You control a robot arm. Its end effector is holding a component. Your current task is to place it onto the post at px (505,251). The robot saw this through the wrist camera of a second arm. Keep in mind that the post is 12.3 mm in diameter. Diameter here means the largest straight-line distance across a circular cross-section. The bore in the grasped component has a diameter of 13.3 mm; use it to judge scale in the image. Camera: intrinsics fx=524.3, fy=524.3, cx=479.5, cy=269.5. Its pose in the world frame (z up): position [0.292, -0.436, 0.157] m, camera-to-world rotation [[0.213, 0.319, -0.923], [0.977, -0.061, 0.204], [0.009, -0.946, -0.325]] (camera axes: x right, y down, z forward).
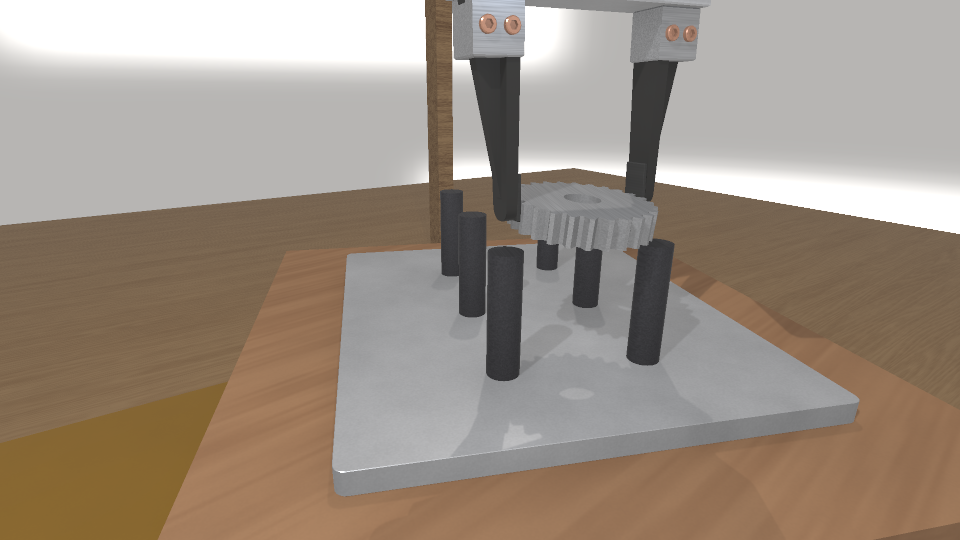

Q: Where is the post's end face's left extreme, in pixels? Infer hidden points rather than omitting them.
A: (487, 250)

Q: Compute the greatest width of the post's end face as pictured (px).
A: 36 px

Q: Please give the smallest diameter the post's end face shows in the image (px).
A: 10 px

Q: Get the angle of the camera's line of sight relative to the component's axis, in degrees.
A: 74°

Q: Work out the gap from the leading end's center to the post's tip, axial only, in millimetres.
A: 4.9 mm

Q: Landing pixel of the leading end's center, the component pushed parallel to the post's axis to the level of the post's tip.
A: (577, 239)

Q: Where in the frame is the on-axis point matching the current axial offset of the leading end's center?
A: (506, 237)

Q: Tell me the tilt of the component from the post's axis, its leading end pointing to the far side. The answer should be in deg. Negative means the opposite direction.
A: 3

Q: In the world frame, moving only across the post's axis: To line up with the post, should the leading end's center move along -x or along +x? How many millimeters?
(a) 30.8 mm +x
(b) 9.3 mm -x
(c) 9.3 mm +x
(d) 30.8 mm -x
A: c

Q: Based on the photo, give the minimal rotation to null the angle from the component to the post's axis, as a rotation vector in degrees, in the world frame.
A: [3, -4, 0]

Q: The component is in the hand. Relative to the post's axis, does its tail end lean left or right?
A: right

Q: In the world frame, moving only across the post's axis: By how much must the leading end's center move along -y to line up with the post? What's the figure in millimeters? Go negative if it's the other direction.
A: 29.5

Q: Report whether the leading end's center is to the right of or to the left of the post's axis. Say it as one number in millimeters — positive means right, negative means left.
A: 24.7

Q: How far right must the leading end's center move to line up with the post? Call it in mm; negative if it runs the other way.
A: -24.7

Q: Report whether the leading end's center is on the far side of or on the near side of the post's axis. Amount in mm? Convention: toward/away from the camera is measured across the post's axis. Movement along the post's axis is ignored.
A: far side, 18.7 mm

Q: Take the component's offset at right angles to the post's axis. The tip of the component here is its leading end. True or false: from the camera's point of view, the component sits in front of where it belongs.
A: False

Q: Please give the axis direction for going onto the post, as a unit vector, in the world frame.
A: [0.00, 0.00, -1.00]
